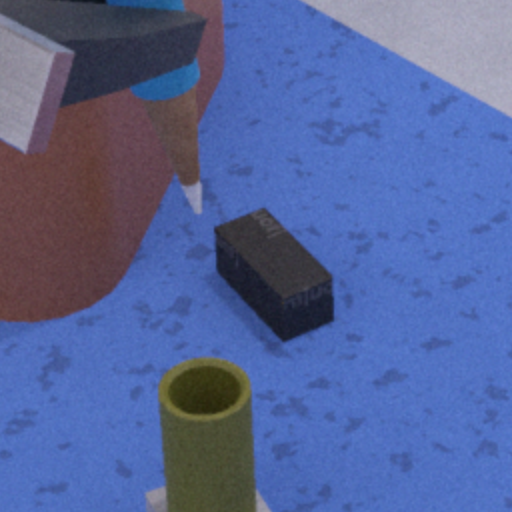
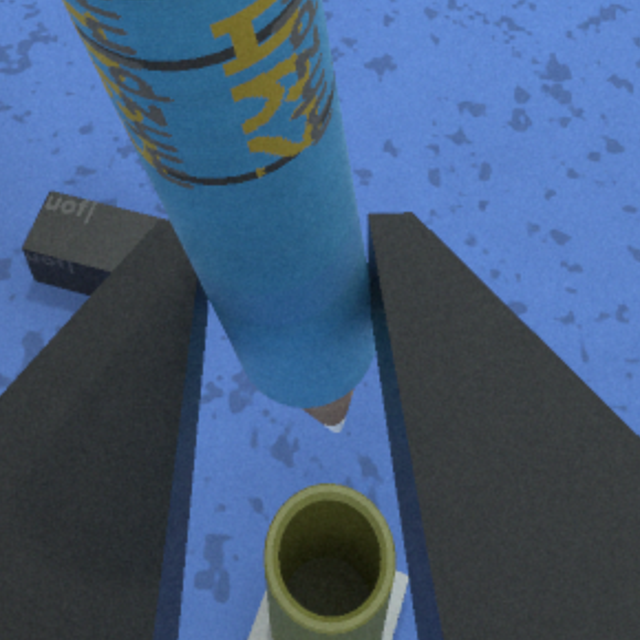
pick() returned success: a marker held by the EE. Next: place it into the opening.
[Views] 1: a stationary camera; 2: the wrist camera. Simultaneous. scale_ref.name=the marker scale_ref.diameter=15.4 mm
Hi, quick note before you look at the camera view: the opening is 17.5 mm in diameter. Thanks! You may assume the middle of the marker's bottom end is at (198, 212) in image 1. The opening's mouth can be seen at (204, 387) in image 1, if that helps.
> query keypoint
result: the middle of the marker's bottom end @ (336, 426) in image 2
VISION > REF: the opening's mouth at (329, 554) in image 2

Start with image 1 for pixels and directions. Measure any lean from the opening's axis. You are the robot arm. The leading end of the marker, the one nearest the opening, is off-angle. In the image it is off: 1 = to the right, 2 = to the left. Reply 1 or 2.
1
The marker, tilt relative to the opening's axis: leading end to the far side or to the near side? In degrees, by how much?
near side, 1°
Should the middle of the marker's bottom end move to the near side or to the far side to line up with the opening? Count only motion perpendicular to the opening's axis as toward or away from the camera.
near side
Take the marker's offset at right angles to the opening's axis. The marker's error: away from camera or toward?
Away from the camera.
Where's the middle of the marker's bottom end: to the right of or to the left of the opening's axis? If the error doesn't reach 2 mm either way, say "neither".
neither
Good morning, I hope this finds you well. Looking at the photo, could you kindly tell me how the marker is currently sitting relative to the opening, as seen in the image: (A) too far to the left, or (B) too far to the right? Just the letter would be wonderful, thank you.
B
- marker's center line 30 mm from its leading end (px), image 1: (171, 105)
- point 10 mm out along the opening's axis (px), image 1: (202, 356)
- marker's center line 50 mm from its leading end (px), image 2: (291, 286)
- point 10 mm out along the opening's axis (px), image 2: (330, 536)
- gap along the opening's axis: 0.0529 m
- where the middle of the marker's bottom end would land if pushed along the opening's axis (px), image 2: (330, 546)
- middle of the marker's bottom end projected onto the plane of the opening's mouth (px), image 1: (208, 384)
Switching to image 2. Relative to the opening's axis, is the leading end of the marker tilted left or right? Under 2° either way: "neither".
right
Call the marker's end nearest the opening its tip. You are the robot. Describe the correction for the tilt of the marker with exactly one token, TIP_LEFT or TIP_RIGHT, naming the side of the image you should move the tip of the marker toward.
TIP_LEFT
